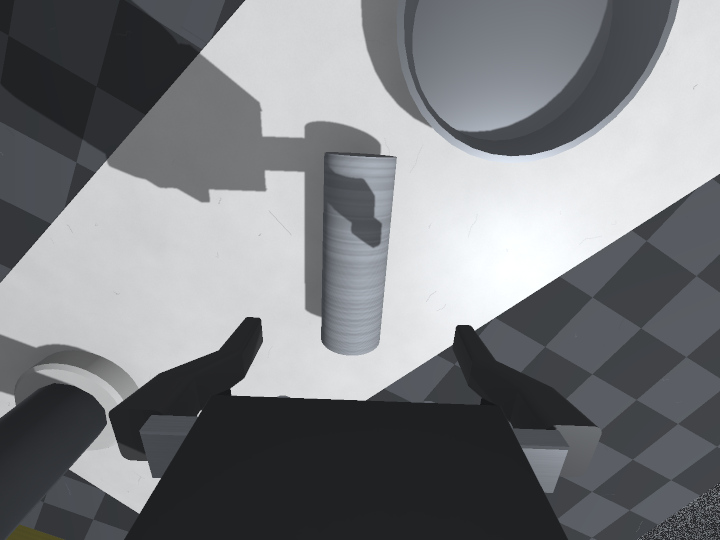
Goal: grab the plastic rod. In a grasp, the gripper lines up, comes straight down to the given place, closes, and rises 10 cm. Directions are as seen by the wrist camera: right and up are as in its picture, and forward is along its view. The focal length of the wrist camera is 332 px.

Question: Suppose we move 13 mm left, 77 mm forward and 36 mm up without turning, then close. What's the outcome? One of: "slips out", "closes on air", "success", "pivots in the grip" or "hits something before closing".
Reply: success
